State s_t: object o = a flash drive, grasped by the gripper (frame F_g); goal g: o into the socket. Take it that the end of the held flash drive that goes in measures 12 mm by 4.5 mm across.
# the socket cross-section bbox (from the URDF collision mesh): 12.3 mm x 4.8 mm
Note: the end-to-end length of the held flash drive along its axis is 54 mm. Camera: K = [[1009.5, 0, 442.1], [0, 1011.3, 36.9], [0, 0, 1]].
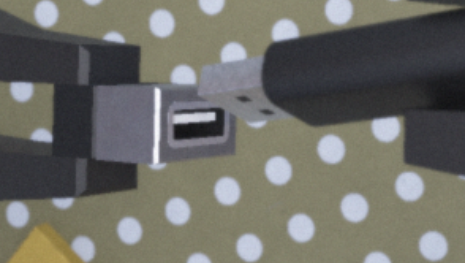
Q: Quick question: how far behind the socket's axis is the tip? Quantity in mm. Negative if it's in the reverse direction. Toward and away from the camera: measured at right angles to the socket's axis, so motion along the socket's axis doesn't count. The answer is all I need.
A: -14.4

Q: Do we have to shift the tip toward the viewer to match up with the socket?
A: No

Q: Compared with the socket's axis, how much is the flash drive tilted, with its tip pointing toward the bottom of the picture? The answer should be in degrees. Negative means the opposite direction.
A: 9

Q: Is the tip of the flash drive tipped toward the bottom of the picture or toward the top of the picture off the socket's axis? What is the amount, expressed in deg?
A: Down, 9 deg

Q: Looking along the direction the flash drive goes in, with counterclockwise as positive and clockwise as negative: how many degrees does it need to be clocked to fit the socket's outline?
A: 22°

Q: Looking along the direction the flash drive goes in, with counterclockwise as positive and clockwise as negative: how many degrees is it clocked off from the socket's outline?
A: -22°

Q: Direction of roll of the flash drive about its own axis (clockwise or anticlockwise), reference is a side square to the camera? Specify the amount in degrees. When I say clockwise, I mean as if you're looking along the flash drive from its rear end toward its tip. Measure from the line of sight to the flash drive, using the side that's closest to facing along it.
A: Clockwise, 27 deg
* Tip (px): x=226, y=95
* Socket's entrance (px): x=199, y=123
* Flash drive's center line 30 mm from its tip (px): x=406, y=68
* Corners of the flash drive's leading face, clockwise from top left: x=201, y=65, x=254, y=95, x=250, y=124, x=196, y=95
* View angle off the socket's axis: 49 deg
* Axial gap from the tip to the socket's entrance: 17.2 mm
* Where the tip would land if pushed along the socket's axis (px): x=137, y=91
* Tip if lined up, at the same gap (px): x=284, y=128
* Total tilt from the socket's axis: 9 deg
